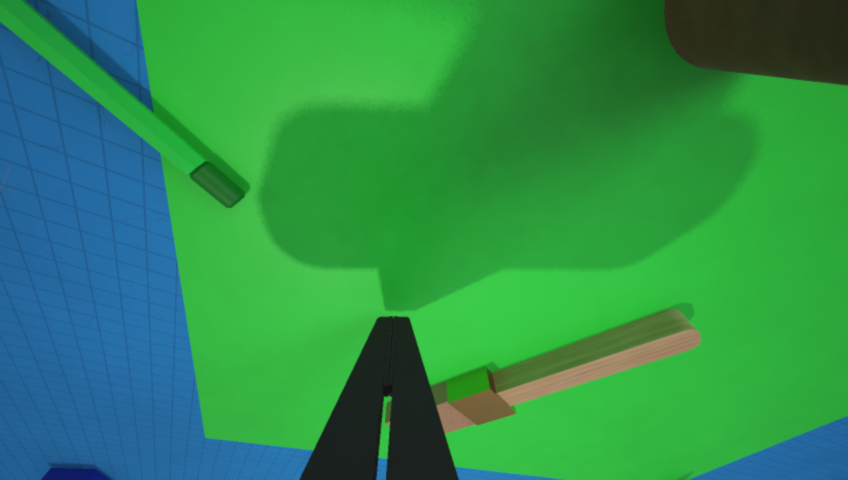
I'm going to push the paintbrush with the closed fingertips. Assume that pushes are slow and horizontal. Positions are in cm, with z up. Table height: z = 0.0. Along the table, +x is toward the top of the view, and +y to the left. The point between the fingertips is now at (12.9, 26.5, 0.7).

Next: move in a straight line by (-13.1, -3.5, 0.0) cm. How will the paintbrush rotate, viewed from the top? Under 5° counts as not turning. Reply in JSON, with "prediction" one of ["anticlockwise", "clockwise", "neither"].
{"prediction": "anticlockwise"}
